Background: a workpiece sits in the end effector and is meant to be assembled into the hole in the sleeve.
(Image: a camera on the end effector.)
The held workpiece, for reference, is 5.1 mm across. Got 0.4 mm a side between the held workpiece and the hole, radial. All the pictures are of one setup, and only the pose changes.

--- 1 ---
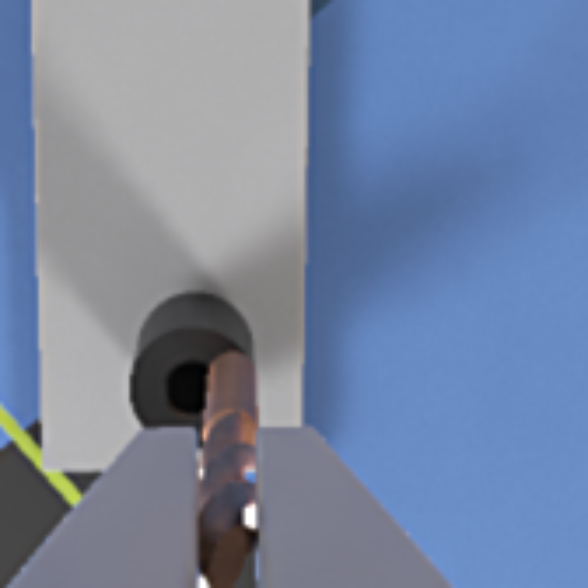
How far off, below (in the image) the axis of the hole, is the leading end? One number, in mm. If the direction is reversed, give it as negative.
-1.9
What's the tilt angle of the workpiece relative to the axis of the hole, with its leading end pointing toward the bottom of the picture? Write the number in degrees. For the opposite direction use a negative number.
3
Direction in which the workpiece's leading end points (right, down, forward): [-0.02, -0.21, 0.98]

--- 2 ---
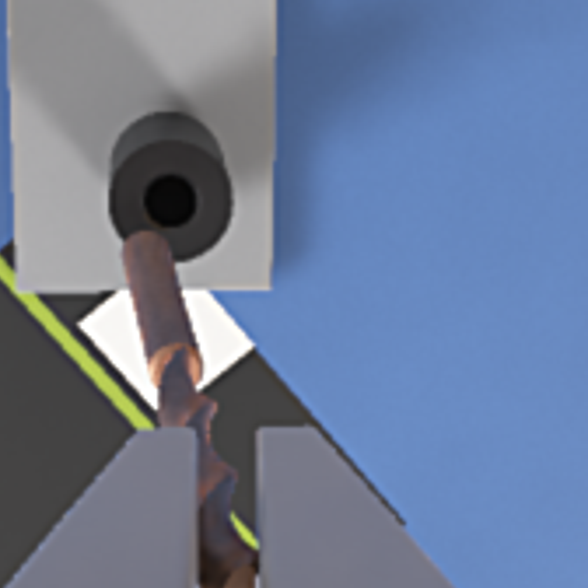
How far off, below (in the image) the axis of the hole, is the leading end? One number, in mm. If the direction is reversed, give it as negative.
2.9
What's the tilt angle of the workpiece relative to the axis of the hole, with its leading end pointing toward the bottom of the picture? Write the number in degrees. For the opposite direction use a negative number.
-6
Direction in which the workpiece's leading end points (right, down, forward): [-0.16, -0.43, 0.89]

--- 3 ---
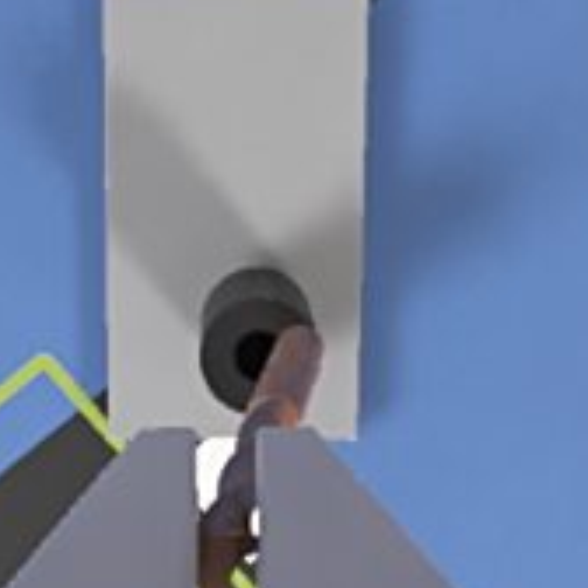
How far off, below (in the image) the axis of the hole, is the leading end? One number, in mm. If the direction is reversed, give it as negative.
-3.7
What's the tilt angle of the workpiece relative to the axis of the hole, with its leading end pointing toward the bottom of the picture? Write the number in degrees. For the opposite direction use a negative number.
0
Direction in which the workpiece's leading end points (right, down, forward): [0.10, -0.26, 0.96]

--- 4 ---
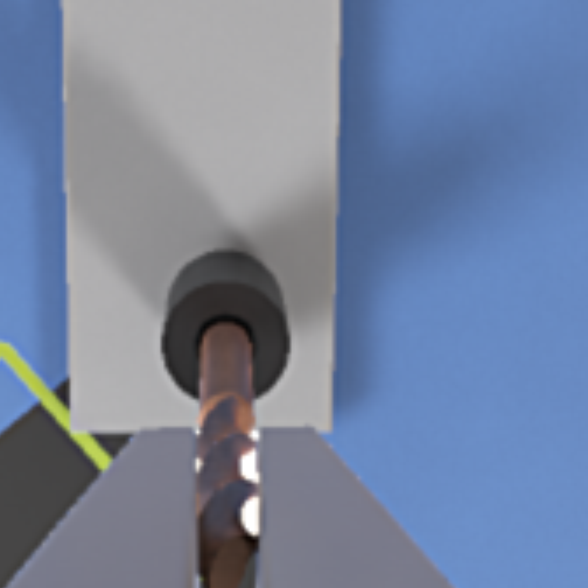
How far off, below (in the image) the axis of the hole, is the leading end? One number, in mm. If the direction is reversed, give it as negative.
0.0
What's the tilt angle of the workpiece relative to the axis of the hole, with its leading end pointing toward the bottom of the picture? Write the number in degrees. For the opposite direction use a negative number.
0
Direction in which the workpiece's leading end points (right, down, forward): [-0.03, -0.26, 0.96]

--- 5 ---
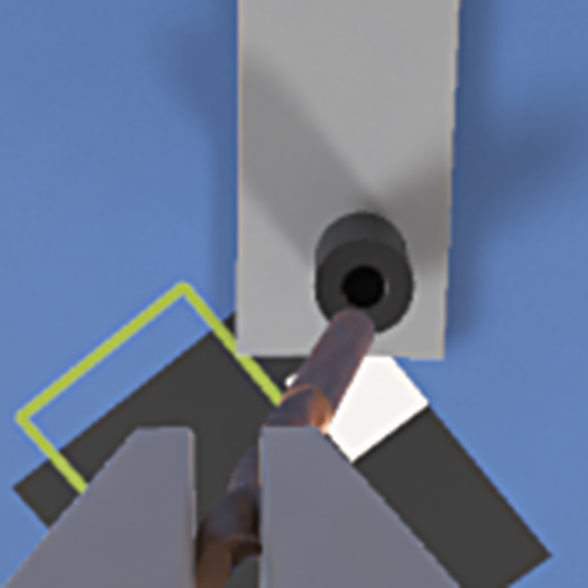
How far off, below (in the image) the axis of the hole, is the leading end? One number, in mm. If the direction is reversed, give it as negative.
-8.2
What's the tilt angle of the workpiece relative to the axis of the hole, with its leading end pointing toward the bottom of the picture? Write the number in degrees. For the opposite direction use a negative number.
1
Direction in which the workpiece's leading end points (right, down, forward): [0.18, -0.29, 0.94]

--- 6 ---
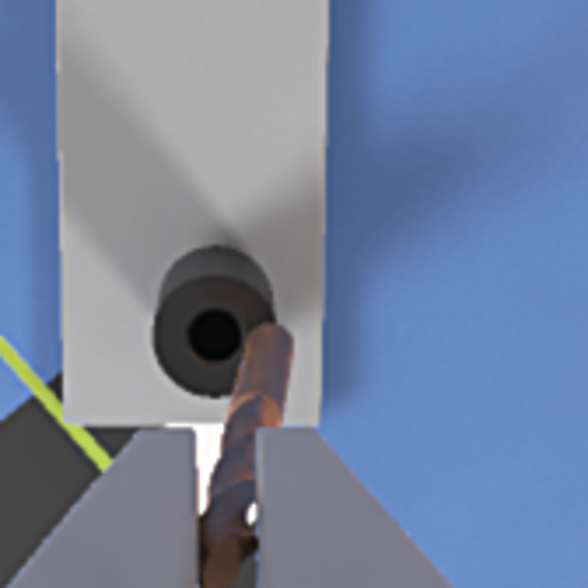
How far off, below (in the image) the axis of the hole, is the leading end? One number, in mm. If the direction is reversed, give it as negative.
-0.1
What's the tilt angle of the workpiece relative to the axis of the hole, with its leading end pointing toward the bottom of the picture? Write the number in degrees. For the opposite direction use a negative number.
0
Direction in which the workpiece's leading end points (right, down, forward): [0.05, -0.26, 0.96]

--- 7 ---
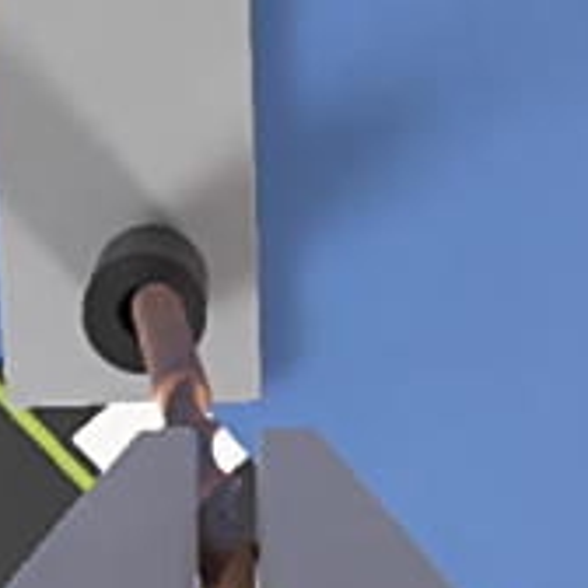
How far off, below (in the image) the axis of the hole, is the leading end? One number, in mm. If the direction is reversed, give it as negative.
-2.5
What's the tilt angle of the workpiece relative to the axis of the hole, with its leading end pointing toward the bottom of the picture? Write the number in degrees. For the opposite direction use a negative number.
-5
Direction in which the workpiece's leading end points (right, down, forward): [-0.14, -0.33, 0.93]

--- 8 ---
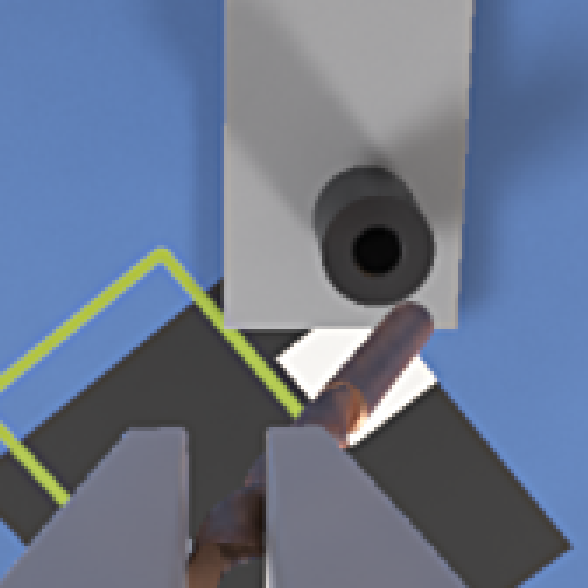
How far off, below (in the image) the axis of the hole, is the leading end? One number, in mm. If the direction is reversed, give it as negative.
1.0
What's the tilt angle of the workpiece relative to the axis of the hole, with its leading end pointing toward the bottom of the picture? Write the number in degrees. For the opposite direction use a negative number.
1
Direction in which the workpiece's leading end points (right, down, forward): [0.28, -0.30, 0.91]
